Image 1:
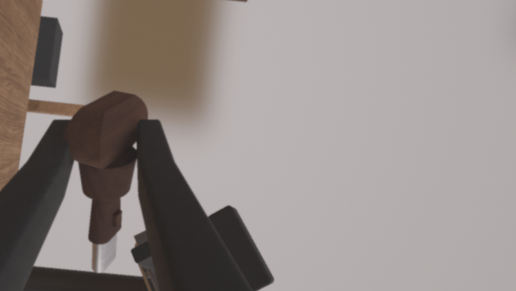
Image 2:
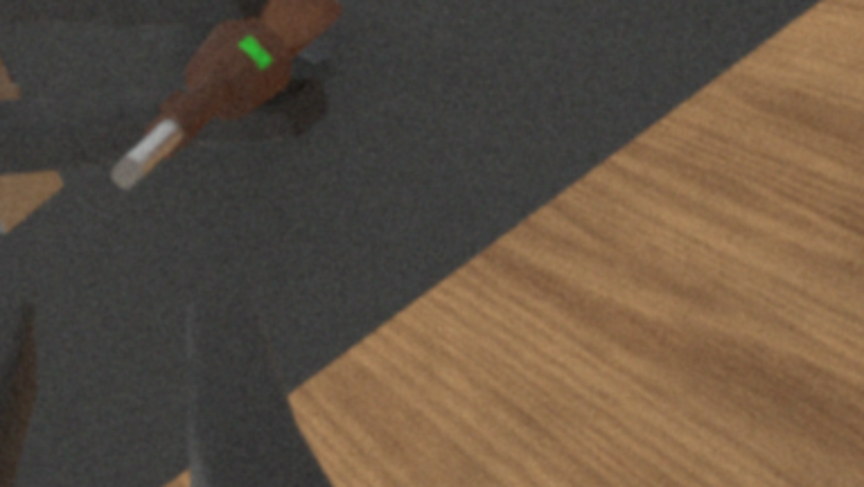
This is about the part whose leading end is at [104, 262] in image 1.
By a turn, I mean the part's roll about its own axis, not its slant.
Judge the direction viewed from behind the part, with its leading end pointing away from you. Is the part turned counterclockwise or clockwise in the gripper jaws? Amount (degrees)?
Clockwise, 27°
